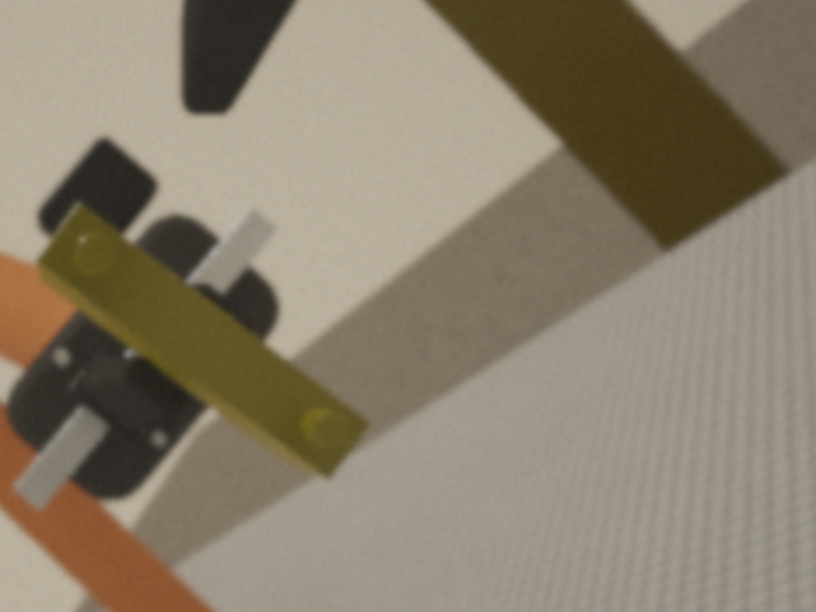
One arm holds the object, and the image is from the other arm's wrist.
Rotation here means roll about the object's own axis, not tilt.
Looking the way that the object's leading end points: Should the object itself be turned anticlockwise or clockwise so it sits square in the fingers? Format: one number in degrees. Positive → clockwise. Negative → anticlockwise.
-4
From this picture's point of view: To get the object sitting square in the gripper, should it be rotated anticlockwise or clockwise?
Clockwise
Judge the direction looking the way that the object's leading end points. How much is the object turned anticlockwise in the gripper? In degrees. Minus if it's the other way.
-4
